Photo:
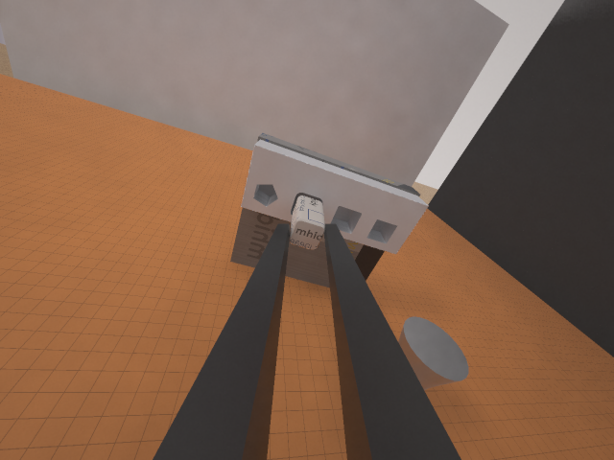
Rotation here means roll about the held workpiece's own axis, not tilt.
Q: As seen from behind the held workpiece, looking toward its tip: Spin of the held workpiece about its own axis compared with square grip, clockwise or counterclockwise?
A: clockwise
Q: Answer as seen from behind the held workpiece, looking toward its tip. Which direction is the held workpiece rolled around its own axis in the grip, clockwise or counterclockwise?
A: clockwise
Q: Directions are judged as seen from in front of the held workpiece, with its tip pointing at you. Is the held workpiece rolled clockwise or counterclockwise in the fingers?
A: counterclockwise
